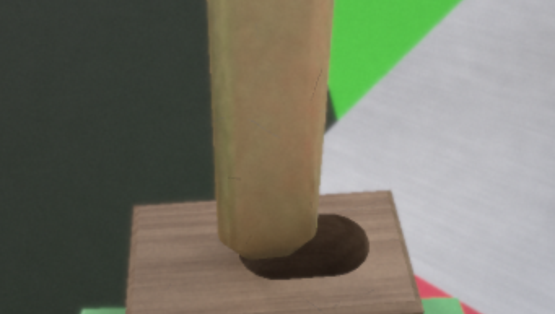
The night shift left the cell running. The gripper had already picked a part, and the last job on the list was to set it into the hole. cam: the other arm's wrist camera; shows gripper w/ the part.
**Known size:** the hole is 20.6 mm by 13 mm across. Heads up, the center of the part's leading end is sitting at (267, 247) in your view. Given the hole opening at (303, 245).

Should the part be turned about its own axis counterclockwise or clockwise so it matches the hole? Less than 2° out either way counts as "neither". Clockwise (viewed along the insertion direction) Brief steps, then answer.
Across its leading end, its midline runs from (238, 250) to (295, 244)
Matched to the hole, that would run from (237, 248) to (296, 245)
So it's rolled about 4° counterclockwise
Final answer: clockwise
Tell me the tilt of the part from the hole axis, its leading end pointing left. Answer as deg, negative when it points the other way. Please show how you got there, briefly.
Leading end at (267, 247)
30 mm back along its center line: (269, 88)
If it were straight, that would be at (263, 93)
The difference has a component of 6.3 px right
At about 7.75 px/mm, that's 6.3 / 7.75 = 0.8 mm
Its rear end leans asin(0.8 / 30) = 2° that way, so its leading end points left
Final answer: +2
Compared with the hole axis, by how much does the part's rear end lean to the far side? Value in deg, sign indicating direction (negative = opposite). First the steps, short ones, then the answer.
If it were straight, the part would be seen about 41° from end-on
It's seen about 43° from end-on
Its rear end leans 43 - 41 = 2° to the far side, so its leading end points to the near side
Final answer: +2
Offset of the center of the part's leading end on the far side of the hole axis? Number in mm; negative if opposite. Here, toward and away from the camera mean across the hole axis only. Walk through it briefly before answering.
Leading end at (267, 247), hole at (303, 245)
Gap along the axis ≈ 0.3 mm
Pushed straight in, it lands at (267, 248)
Its miss has a component of 3.1 px to the near side
Scale that way ≈ 4.86 px/mm
Offset = 3.1 / 4.86 = 0.6 mm
Final answer: -0.6
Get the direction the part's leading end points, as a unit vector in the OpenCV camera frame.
[-0.03, 0.75, 0.66]
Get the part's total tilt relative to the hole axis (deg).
2
